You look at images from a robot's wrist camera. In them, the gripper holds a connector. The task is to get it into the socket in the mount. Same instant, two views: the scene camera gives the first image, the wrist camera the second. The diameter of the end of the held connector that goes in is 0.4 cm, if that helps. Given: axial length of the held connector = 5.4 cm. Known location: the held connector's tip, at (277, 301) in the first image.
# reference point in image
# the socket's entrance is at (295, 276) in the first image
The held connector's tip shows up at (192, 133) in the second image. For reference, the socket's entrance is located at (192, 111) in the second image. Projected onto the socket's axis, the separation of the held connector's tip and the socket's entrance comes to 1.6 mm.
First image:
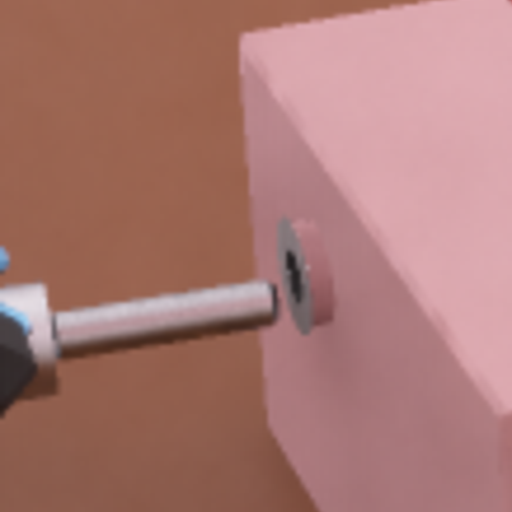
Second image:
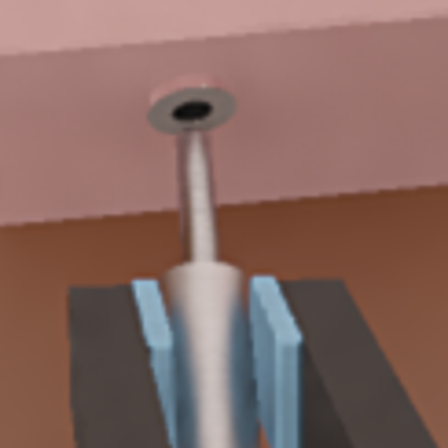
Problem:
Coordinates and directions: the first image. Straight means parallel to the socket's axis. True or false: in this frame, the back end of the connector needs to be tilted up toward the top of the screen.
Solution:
False
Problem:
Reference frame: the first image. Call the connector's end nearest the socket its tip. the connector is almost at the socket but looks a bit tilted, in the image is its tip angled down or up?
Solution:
its tip is angled down.
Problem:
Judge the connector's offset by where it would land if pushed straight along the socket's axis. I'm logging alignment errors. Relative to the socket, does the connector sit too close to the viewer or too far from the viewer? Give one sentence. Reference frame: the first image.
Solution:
It sits too far from the viewer.
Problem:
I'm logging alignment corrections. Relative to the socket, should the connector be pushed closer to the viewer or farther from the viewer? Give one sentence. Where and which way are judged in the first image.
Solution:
It should be pushed closer to the viewer.
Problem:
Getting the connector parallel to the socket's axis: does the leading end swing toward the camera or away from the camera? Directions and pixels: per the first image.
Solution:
Away
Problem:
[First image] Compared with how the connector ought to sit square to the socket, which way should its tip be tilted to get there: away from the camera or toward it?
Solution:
Away from the camera
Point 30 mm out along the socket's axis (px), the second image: (244, 367)
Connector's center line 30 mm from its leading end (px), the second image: (209, 394)
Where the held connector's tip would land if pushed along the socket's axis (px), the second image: (189, 121)
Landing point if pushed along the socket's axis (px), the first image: (296, 298)
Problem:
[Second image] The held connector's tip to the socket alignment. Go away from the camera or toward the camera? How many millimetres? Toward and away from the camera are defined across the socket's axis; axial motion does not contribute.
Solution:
Toward, 2.0 mm
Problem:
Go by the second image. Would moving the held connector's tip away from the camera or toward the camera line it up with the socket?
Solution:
Toward
